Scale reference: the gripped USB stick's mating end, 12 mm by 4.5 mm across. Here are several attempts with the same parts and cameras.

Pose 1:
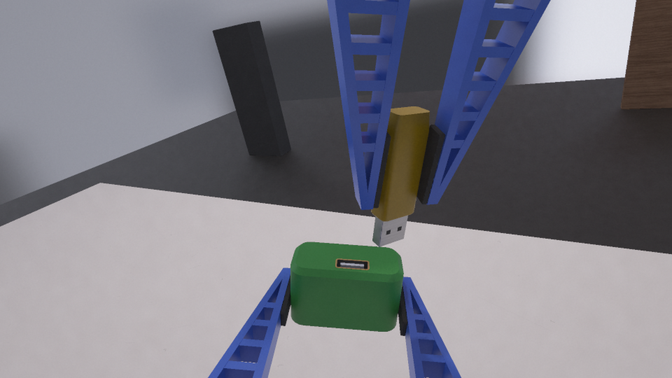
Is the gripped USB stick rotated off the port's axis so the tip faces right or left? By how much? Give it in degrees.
left, 2°

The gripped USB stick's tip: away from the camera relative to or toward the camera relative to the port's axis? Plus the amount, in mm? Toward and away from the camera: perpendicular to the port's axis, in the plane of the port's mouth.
toward, 2.9 mm

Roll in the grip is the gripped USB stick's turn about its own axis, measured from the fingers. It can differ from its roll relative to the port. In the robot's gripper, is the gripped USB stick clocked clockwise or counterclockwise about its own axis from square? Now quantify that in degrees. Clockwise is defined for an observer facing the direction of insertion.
counterclockwise, 18°
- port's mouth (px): (352, 264)
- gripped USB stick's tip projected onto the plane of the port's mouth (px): (384, 272)

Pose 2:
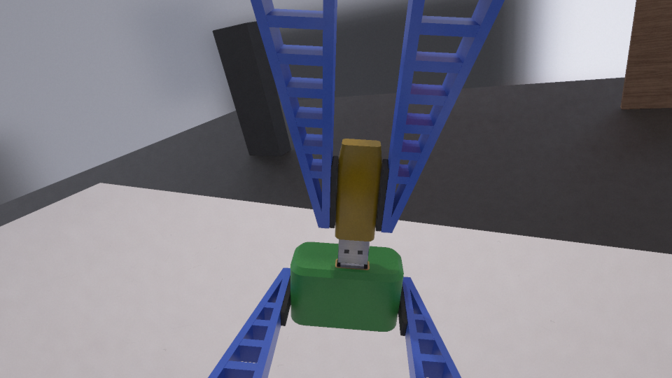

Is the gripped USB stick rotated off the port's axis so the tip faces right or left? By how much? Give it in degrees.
0°

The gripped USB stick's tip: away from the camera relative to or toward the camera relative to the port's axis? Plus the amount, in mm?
0.0 mm

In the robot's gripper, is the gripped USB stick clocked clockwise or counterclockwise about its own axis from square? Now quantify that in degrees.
0°
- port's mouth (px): (352, 264)
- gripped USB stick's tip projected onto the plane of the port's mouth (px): (352, 264)

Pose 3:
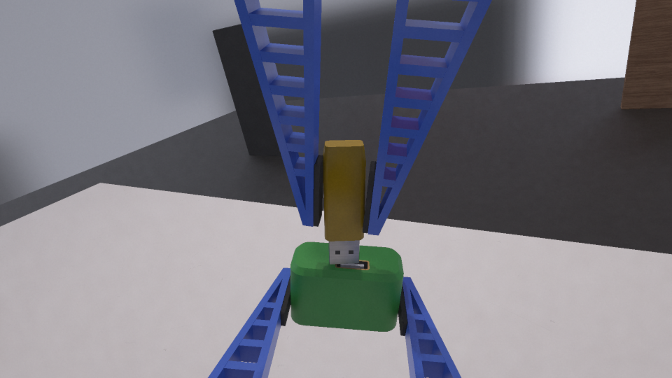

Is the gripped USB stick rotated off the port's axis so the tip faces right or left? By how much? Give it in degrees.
right, 3°

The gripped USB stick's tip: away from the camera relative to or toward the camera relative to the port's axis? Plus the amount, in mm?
away, 0.2 mm

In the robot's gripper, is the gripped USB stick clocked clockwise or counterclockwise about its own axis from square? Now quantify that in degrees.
counterclockwise, 11°
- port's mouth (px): (352, 264)
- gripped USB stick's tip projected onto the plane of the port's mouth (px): (343, 263)

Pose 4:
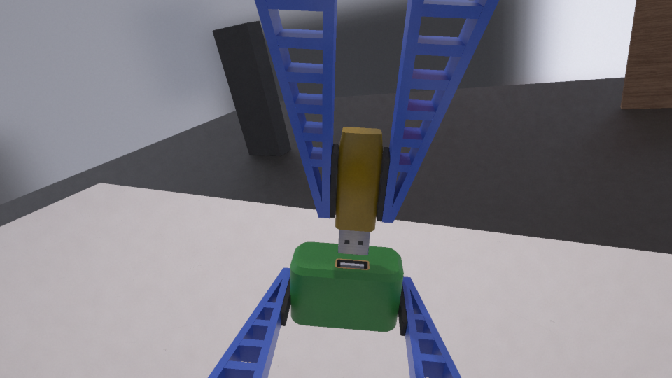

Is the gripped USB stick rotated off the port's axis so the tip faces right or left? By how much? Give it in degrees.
0°

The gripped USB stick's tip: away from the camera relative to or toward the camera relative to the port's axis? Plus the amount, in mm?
away, 0.1 mm

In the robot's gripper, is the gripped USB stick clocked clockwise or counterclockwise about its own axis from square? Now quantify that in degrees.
0°
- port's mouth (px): (352, 264)
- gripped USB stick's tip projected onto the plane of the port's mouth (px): (352, 264)
